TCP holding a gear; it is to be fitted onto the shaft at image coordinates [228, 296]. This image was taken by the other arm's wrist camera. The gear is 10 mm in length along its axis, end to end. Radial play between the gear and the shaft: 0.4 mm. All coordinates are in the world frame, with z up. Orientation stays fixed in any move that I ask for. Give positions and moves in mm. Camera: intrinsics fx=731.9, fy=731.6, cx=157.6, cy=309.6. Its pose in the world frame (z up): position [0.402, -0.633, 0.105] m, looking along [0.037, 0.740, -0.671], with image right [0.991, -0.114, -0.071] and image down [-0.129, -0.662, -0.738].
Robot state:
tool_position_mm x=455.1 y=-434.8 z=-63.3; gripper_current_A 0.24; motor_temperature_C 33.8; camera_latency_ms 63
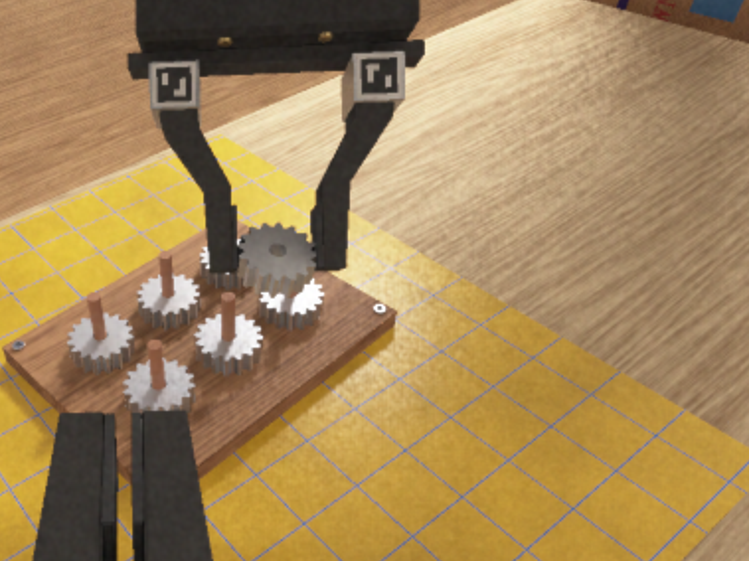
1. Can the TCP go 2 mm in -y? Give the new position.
x=455.1 y=-436.8 z=-63.3

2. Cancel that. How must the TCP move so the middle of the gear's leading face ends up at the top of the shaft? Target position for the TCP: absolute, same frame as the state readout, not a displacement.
x=441.5 y=-418.0 z=-88.8
